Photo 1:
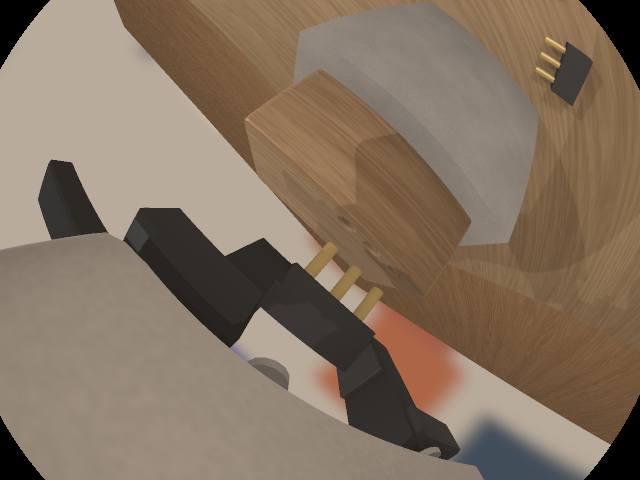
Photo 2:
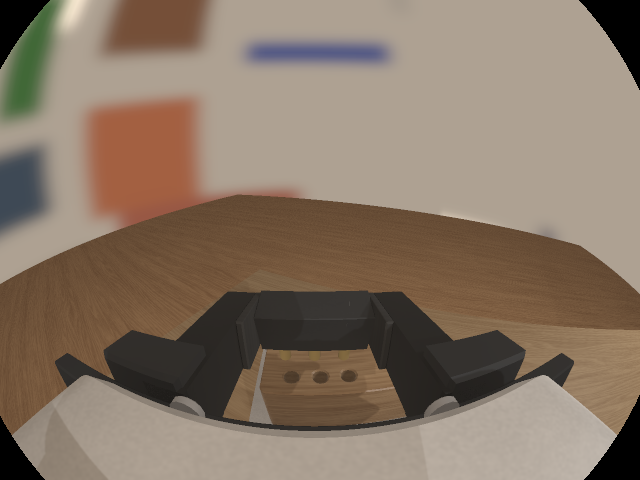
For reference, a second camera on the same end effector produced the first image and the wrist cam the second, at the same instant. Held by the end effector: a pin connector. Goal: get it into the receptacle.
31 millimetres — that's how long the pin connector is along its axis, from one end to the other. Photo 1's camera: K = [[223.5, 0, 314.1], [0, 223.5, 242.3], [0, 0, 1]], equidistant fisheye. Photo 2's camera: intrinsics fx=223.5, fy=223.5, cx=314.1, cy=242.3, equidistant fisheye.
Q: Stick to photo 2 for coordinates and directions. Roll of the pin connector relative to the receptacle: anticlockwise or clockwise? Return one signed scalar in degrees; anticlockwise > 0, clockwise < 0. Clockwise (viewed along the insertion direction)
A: -1

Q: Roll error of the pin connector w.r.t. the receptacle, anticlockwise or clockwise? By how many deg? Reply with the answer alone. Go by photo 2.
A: clockwise, 1 degree

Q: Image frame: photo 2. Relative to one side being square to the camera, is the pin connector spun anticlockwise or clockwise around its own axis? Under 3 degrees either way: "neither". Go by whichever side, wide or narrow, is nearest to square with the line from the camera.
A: neither

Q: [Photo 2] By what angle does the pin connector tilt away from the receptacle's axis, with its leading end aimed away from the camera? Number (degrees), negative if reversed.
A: 8

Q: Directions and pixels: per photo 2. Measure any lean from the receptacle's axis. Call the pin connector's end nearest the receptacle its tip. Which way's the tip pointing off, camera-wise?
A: Away from the camera.

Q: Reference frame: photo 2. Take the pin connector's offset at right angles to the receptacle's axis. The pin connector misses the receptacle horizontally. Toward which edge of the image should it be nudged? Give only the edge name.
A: right

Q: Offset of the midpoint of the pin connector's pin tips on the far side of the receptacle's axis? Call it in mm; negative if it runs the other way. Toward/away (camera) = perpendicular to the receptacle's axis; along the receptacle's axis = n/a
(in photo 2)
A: 5
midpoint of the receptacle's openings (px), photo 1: (371, 249)
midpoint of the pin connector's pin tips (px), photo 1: (356, 269)
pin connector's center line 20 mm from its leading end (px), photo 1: (321, 312)
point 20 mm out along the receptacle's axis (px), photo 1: (332, 293)
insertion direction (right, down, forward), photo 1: [0.68, -0.72, 0.14]
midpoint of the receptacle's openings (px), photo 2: (320, 376)
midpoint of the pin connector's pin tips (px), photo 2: (314, 356)
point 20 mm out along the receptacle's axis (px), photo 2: (321, 345)
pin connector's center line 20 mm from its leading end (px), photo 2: (314, 326)
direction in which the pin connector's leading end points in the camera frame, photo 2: [0.00, 0.87, 0.49]
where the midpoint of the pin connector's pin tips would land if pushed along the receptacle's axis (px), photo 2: (314, 367)
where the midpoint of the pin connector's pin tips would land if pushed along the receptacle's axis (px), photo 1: (369, 253)

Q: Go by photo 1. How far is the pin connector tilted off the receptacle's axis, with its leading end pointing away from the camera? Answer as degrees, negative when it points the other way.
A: 8

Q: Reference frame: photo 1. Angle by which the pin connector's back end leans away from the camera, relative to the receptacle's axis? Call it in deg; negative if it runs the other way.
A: -8
